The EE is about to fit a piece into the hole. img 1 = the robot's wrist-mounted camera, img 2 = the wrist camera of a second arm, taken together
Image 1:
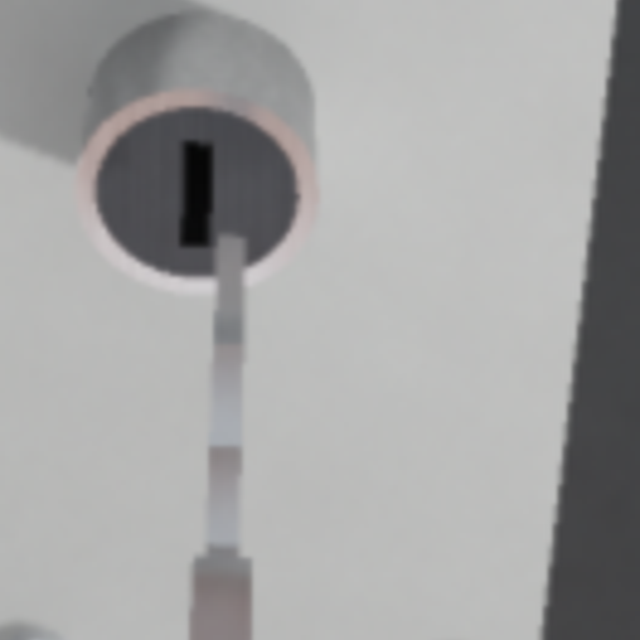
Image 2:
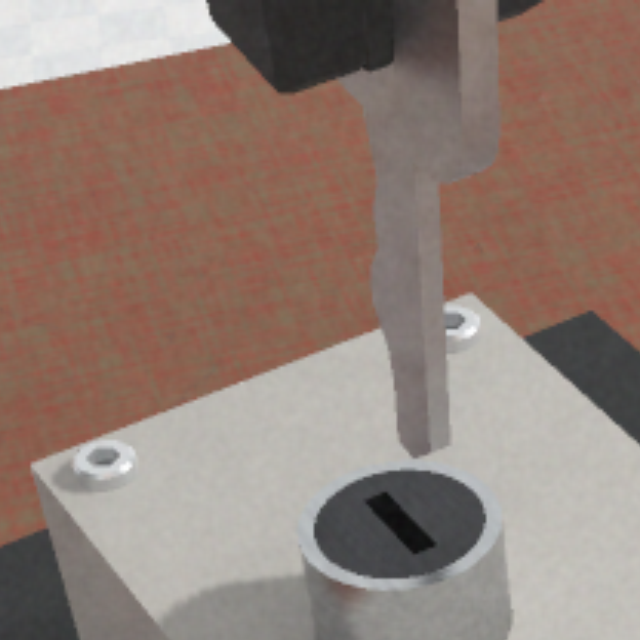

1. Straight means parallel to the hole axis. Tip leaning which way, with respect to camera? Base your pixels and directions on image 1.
Toward the camera.
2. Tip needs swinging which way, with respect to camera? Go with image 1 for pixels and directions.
Away from the camera.
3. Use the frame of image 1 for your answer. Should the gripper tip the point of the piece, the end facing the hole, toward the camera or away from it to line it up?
Away from it
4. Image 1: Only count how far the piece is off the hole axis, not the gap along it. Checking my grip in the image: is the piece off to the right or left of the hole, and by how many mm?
Right, 2.5 mm
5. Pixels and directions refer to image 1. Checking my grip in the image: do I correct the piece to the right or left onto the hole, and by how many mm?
Left, 2.5 mm
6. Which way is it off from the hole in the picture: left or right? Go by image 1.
Right
